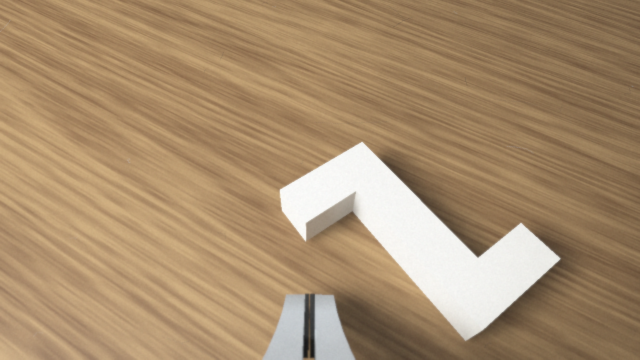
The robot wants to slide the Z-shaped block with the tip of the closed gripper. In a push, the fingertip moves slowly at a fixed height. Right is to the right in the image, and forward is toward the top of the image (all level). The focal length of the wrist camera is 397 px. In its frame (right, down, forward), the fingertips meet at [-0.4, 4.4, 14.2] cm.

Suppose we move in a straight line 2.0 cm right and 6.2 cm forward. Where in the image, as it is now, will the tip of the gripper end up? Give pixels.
[356, 163]

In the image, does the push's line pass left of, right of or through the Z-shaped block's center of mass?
Left of it

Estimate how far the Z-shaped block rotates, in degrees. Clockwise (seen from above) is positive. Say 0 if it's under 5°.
28
